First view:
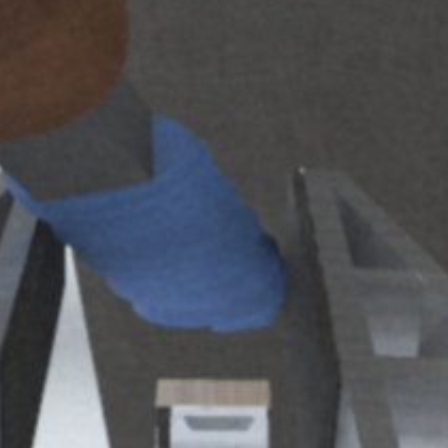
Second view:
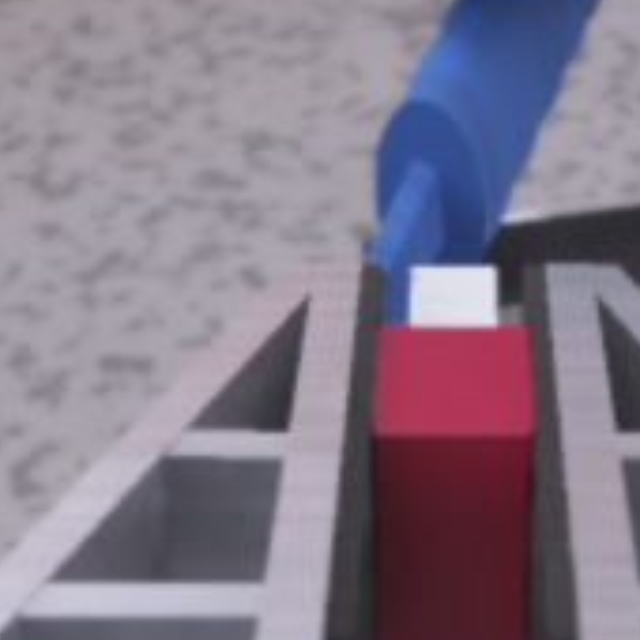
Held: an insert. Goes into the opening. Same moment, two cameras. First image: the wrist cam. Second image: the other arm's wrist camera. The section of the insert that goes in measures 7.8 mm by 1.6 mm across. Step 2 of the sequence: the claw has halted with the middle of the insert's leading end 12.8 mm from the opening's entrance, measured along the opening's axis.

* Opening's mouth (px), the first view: [219, 423]
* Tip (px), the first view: [243, 322]
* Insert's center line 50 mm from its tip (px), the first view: [49, 107]
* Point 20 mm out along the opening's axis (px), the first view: [220, 314]
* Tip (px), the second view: [380, 306]
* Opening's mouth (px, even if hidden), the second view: [452, 353]
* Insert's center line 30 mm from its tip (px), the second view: [511, 41]
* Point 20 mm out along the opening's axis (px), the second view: [453, 228]
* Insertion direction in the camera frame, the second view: [0.00, 0.41, -0.91]
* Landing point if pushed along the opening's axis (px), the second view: [374, 393]
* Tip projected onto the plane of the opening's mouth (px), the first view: [241, 389]
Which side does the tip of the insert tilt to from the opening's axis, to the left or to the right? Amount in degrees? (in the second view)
Left, 16°
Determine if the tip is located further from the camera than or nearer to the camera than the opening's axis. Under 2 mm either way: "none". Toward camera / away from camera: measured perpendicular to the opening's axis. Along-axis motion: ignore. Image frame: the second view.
Further
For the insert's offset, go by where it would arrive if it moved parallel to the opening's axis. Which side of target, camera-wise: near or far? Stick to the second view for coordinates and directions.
Far.
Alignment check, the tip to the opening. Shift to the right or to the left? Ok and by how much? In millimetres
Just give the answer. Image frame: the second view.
Right, 4.5 mm
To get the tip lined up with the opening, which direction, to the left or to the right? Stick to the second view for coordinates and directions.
Right
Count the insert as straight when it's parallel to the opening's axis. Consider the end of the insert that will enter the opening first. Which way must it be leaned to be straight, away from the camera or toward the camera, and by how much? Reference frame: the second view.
Toward the camera, 20°
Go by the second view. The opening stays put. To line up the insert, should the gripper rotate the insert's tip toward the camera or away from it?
Rotate the tip 20° toward the camera.
